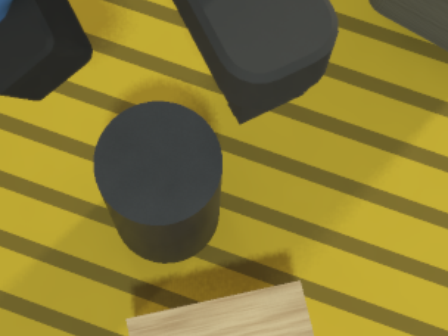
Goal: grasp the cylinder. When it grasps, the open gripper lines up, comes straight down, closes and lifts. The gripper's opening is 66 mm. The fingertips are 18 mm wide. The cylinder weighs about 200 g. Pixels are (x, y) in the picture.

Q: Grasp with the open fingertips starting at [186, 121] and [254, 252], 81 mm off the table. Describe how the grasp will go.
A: A finger hits the cylinder on the way in.
